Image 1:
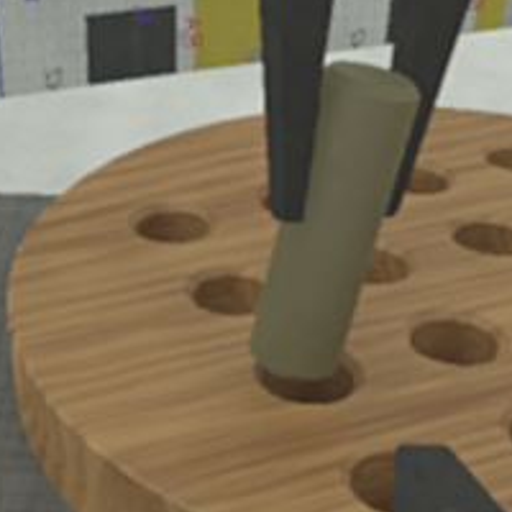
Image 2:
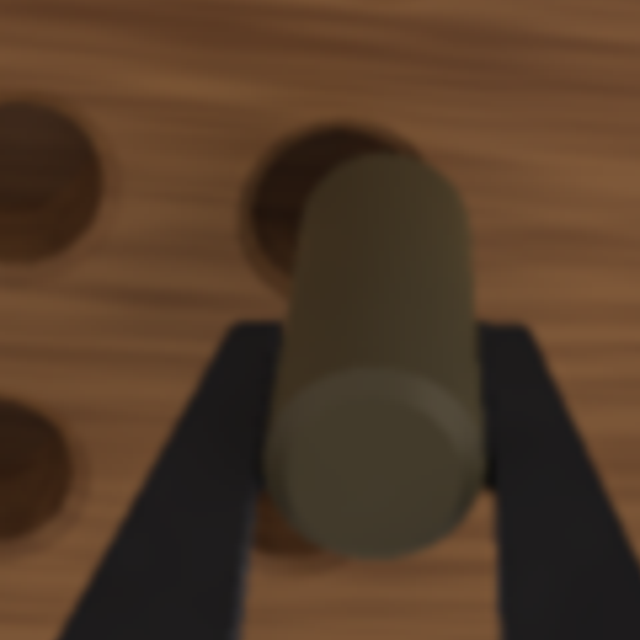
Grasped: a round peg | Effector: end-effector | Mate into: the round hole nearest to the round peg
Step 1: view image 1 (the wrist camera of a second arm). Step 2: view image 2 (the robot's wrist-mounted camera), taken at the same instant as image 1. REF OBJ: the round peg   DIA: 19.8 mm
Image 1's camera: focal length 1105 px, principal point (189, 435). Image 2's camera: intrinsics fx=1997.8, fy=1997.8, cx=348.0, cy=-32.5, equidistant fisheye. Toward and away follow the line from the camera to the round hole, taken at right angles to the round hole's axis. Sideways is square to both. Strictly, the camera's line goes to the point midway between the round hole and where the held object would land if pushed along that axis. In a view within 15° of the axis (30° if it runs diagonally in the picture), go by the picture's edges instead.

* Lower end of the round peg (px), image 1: (291, 362)
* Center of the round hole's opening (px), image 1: (308, 371)
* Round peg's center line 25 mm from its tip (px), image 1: (320, 256)
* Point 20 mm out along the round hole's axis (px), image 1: (316, 292)
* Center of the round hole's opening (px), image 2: (338, 215)
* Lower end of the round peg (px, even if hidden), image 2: (386, 226)
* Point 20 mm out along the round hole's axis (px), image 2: (369, 279)
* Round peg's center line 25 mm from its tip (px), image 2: (382, 311)
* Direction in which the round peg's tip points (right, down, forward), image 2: [0.04, -0.24, 0.97]
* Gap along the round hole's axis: 4 mm
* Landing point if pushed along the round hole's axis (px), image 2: (379, 215)
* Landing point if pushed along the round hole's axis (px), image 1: (289, 377)

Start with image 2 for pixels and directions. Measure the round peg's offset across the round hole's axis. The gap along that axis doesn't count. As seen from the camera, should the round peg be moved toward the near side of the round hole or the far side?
near

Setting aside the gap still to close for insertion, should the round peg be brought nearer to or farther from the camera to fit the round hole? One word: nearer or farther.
nearer

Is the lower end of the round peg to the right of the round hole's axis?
Yes

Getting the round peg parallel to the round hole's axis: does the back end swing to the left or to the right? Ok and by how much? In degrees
11° right

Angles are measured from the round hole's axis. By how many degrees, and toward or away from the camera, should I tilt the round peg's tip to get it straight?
5 degrees, toward the camera.

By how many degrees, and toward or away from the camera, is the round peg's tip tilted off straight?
5 degrees, away from the camera.

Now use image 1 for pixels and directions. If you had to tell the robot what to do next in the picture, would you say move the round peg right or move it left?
I'd say move it right.

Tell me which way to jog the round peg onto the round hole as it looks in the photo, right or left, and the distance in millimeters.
Right, 4 millimeters
